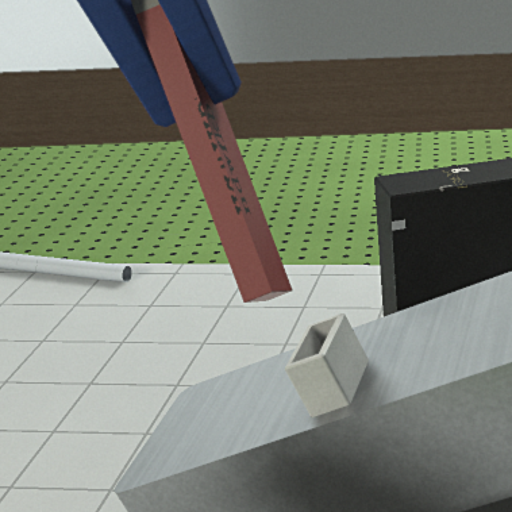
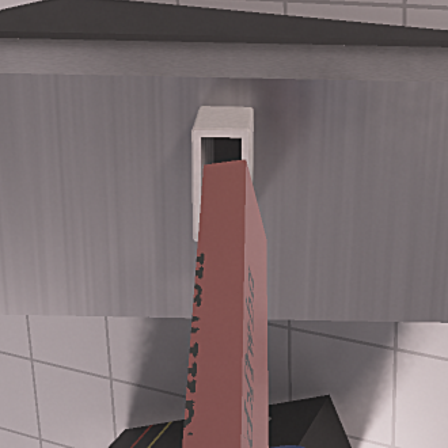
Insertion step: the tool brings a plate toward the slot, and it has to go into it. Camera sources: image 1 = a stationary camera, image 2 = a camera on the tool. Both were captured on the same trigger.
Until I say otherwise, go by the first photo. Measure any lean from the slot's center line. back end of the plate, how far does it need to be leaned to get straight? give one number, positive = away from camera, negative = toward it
-21°

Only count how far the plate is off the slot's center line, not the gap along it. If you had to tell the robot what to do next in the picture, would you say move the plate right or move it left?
I'd say move it right.

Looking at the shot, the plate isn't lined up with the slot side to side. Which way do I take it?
Right

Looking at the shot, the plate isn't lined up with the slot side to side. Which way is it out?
Left

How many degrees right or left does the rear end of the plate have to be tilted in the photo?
8° left.

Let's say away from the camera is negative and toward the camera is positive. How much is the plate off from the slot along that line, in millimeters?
+1.2 mm

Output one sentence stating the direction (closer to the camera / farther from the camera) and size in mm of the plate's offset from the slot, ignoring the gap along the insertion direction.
The plate is 1.2 mm closer to the camera.

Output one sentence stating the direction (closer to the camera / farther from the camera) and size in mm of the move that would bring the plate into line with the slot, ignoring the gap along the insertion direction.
Move it 1.2 mm farther from the camera.
